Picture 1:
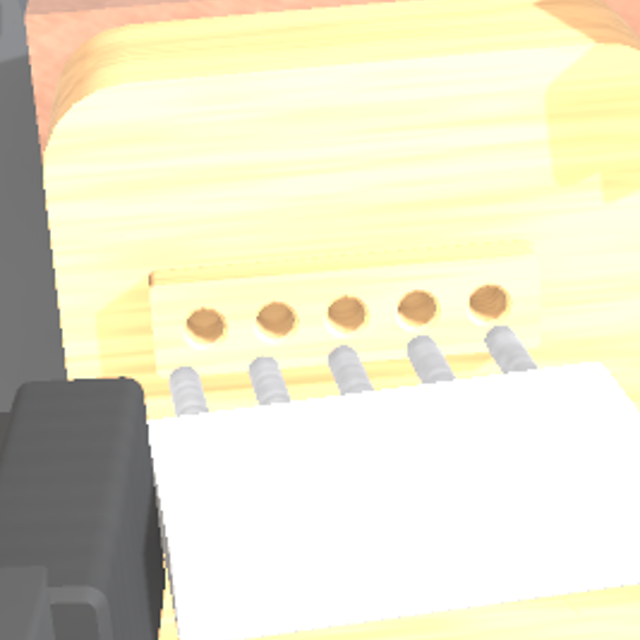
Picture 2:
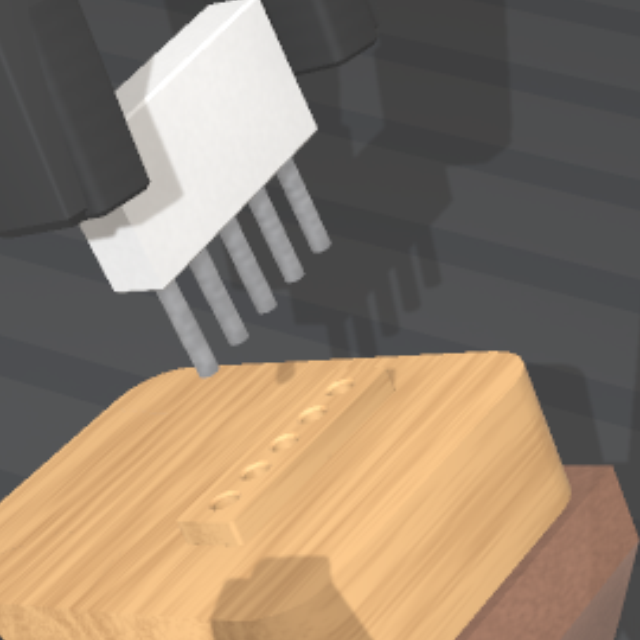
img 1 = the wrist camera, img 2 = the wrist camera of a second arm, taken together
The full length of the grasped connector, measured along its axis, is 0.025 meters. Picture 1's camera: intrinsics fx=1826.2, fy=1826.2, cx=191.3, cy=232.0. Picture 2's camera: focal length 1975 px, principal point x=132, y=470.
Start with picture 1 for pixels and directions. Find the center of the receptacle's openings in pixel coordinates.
x=346, y=317
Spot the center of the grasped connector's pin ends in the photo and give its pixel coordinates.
x=342, y=359
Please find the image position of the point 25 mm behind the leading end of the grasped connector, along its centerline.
x=432, y=560
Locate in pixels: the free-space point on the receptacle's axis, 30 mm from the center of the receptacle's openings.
x=399, y=542
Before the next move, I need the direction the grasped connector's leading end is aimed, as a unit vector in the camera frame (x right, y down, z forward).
[-0.10, -0.34, 0.93]
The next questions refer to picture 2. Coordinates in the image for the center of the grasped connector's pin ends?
x=267, y=307
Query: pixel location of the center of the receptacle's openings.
x=284, y=441
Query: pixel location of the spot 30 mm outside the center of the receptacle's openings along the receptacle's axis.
x=164, y=169
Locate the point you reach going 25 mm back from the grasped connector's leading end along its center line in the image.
x=155, y=76
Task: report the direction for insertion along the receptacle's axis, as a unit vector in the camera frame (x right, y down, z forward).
[0.40, 0.83, 0.38]
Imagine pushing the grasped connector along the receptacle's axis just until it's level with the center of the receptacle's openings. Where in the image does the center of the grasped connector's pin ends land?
x=321, y=433
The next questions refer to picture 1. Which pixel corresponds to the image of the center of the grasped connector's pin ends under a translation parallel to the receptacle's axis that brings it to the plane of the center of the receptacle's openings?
x=323, y=270
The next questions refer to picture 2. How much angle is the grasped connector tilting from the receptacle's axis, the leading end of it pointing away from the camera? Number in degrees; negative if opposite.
4.7
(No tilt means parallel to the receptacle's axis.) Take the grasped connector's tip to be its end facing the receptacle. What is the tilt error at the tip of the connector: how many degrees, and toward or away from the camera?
4.7° away from the camera
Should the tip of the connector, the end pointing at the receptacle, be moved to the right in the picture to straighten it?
No
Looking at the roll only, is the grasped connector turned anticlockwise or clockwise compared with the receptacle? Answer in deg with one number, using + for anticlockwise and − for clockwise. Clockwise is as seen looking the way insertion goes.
0.5
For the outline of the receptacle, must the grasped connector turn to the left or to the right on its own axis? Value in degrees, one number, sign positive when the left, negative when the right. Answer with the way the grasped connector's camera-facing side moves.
0.5
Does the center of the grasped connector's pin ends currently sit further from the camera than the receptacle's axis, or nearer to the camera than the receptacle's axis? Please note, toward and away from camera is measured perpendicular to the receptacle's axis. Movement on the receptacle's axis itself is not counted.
Nearer
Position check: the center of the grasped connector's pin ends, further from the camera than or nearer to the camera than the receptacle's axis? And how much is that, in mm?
Nearer, 1.7 mm
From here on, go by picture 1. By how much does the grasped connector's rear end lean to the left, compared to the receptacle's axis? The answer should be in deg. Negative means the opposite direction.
-5.2
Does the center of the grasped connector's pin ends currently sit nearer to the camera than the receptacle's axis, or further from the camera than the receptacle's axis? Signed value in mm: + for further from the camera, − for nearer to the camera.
-3.9
